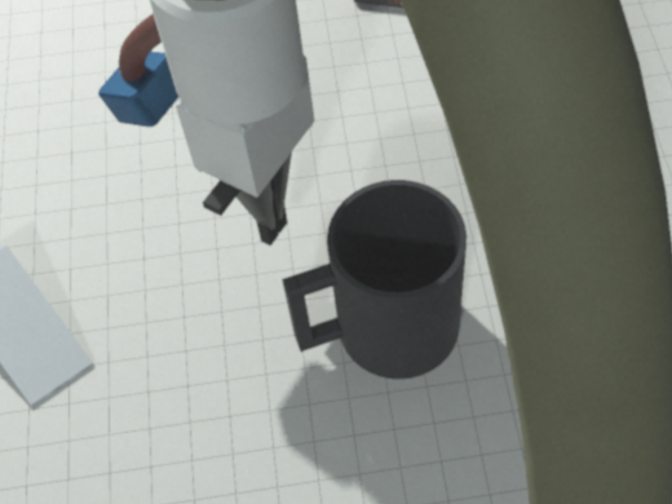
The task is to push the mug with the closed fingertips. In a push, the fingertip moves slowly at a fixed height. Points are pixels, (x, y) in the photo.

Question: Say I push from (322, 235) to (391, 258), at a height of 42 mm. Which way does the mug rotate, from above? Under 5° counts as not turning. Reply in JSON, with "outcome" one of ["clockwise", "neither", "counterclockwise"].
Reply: {"outcome": "clockwise"}
